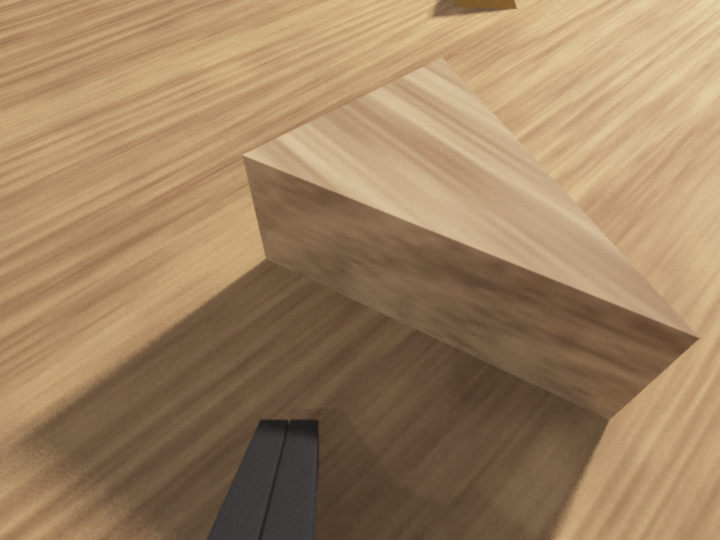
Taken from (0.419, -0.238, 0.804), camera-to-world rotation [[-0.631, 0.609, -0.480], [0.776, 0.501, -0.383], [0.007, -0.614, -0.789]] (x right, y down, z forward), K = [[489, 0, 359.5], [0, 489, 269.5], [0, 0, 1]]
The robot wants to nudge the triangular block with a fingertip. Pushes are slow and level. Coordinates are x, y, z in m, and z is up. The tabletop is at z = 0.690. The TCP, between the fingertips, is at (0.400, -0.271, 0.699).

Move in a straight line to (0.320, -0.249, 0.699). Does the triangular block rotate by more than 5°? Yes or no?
Yes
